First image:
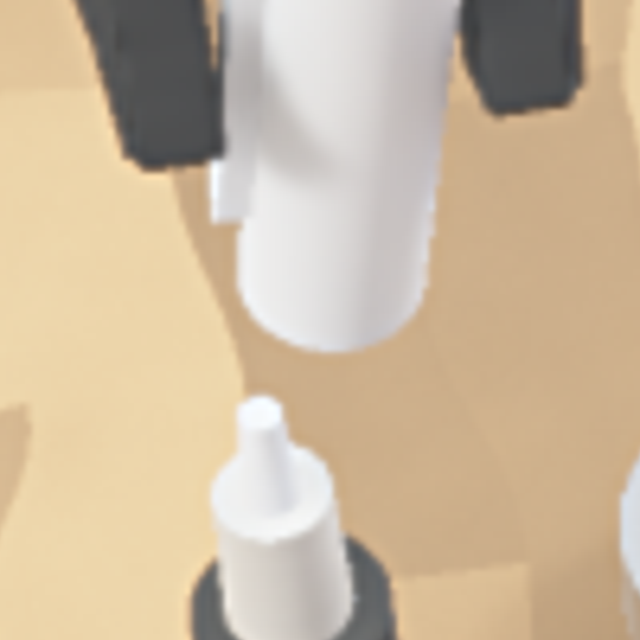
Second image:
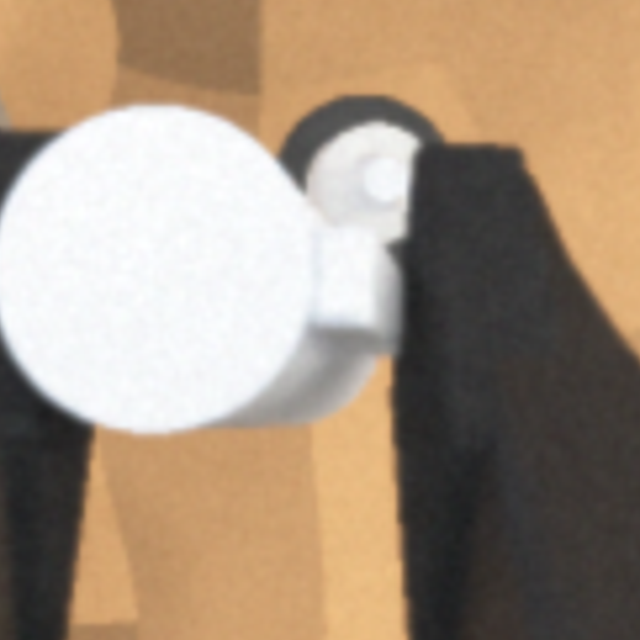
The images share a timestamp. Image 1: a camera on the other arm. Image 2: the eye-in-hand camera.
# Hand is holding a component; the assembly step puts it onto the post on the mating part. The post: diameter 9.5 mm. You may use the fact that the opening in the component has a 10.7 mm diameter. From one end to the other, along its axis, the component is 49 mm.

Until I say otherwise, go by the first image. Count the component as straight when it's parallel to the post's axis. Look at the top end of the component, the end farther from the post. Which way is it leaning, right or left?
Right
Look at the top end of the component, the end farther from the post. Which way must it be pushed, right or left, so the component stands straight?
Left
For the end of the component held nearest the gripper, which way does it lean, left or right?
right
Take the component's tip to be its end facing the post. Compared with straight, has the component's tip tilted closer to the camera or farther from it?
Farther from the camera.
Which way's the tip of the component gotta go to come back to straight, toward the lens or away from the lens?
Toward
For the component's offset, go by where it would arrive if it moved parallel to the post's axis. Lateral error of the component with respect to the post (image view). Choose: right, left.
Right
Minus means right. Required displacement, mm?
6.5 mm
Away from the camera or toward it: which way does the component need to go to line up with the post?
toward
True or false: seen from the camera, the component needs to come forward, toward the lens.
True
